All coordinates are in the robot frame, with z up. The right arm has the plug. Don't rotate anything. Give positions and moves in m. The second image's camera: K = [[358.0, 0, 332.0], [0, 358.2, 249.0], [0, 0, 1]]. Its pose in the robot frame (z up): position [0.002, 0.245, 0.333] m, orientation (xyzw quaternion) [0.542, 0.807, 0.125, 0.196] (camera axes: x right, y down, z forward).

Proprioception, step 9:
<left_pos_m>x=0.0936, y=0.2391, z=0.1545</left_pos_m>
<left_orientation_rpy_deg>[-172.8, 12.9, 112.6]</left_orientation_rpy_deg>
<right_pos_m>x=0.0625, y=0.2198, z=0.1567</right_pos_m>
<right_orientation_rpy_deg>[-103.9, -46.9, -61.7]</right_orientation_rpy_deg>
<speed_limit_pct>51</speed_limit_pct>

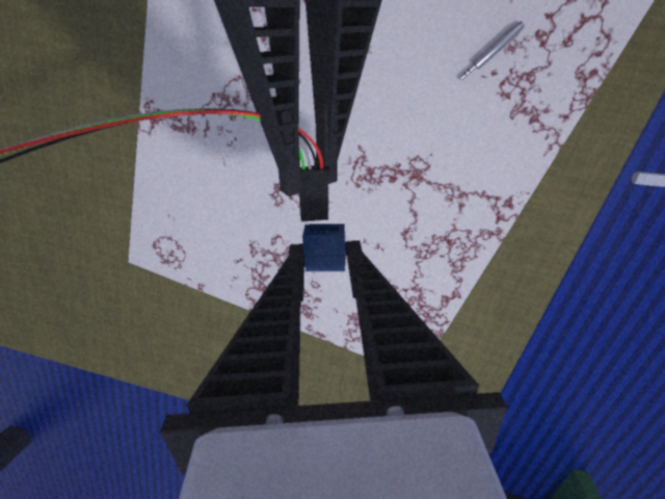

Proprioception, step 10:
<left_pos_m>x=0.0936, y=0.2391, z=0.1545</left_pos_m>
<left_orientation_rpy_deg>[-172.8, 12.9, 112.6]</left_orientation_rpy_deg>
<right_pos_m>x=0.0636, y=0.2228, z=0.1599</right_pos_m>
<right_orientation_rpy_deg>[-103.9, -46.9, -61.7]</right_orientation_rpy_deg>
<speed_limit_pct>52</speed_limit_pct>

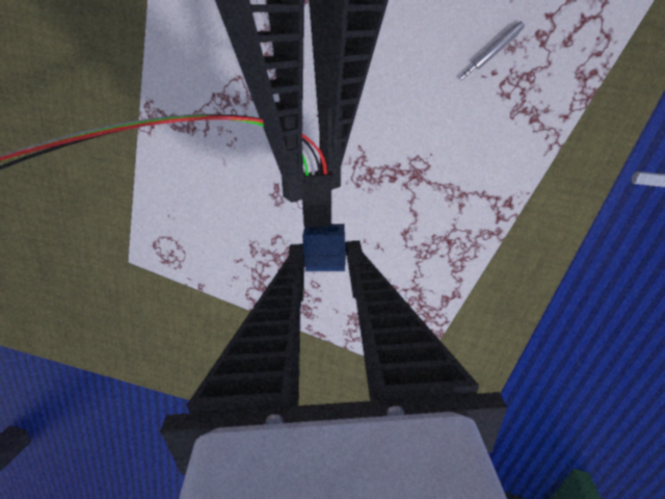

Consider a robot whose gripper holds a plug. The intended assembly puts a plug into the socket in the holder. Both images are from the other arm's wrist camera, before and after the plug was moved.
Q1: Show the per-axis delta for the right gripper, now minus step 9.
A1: x=0.0011, y=0.0030, z=0.0032
